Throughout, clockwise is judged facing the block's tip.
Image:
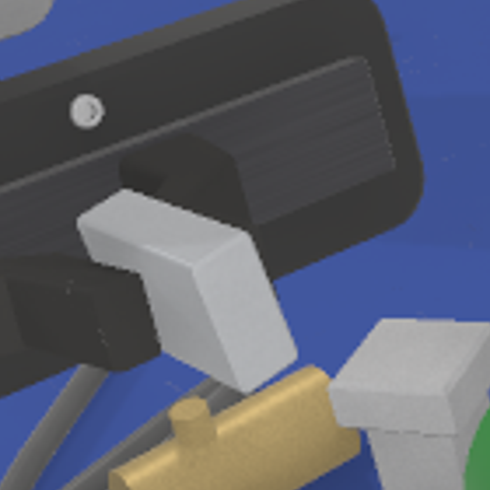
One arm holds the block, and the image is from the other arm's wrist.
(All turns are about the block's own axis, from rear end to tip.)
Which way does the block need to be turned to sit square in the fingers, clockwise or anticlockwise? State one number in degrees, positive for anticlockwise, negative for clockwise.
-10
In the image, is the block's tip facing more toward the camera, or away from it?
toward
